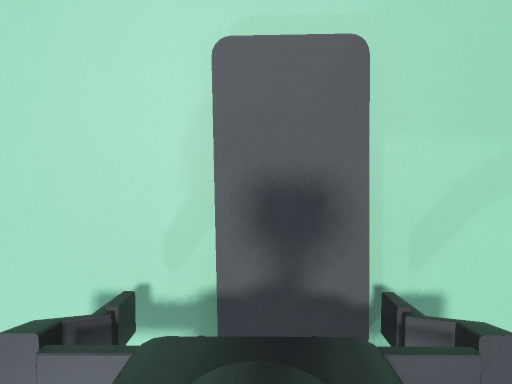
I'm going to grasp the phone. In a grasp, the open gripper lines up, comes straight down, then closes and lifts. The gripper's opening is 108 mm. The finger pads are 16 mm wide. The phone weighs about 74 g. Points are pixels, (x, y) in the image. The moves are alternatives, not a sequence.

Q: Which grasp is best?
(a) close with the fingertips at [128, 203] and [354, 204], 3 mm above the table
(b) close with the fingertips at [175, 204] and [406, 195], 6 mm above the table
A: (b)
